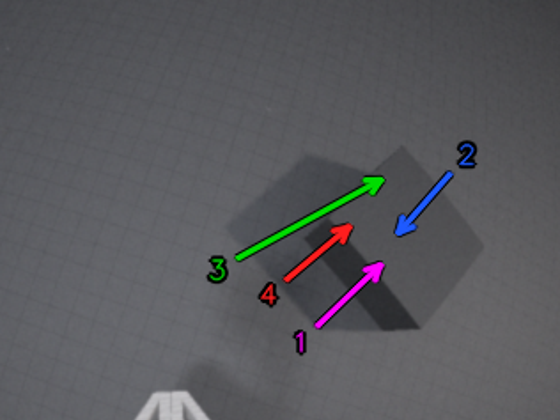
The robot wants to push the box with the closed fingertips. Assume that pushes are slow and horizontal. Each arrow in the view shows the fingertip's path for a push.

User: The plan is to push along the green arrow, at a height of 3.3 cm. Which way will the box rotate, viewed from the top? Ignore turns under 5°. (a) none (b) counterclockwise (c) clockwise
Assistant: c
